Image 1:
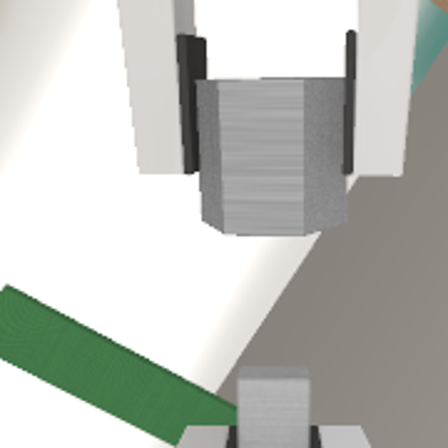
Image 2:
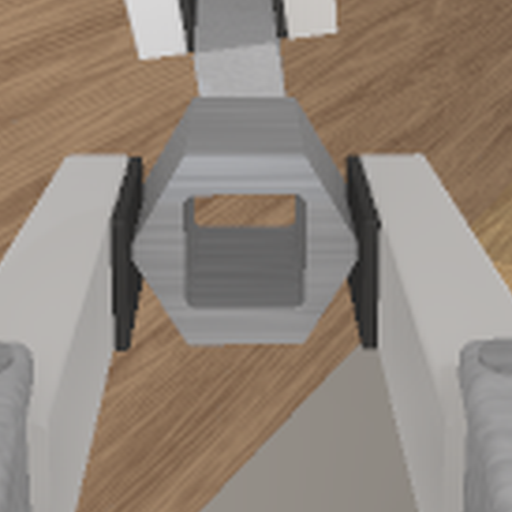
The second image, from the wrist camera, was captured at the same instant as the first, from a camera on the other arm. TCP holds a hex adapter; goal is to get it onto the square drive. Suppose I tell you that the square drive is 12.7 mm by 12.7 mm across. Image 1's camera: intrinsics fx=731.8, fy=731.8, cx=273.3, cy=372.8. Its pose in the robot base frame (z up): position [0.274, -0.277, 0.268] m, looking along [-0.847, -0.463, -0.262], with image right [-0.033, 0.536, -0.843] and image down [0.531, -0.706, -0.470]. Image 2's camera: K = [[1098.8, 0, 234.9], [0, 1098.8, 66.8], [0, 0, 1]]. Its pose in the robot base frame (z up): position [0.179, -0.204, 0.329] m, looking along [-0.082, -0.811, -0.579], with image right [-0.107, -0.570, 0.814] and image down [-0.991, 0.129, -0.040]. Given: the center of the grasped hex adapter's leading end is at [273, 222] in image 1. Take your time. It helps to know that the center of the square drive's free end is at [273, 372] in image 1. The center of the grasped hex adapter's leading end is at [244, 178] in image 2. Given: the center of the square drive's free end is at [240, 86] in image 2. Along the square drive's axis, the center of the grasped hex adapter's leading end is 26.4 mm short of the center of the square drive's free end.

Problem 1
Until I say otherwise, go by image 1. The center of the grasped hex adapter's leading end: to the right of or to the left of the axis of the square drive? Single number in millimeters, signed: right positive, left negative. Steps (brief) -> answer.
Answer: Leading end at [273, 222], square drive at [273, 372]
Gap along the axis ≈ 26.4 mm
Pushed straight on, it lands at [273, 372]
Its miss has a component of 0.7 px left
Scale that way ≈ 5.55 px/mm
Offset = 0.7 / 5.55 = 0.1 mm
So: -0.1
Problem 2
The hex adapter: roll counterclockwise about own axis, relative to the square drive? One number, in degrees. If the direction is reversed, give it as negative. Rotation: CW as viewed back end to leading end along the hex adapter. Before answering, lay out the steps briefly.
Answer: Across its leading end, its midline runs from [205, 222] to [342, 223]
Matched to the square drive, that would run from [204, 224] to [341, 221]
So it's rolled about 8° clockwise
So: -8
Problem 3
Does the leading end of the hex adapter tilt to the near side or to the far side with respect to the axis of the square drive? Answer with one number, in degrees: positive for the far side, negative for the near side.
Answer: 11
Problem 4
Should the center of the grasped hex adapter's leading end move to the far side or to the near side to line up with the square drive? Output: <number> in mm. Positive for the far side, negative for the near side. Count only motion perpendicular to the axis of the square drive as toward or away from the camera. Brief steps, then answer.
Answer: Image 1: leading end at [273, 222], square drive at [273, 372]
Image 2: leading end at [244, 178], square drive at [240, 86]
Let g be the gap along the axis, d the offset away from image 1's camera, and s the offset to the right in image 1
s ≈ -0.1 mm
In image 1 it looks 25.9 mm out along the axis: 0.98 g + 0.2 d = 25.9
In image 2 it looks 11.9 mm out along the axis: 0.45 g + 0.89 d + 0.11 s = 11.9
Solving: g = 26.4 mm, d = 0.0 mm
So: 0.0
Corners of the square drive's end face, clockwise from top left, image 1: [240, 366], [307, 366], [310, 379], [236, 379]
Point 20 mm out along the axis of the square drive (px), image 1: [273, 260]
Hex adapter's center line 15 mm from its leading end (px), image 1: [271, 132]
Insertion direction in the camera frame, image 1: [0.00, 0.98, 0.20]
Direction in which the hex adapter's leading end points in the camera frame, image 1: [0.01, 0.92, 0.39]
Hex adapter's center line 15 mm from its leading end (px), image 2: [244, 223]
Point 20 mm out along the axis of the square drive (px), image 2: [242, 152]
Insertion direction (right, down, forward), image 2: [-0.01, -0.43, 0.90]
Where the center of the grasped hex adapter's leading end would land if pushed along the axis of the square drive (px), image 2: [241, 86]
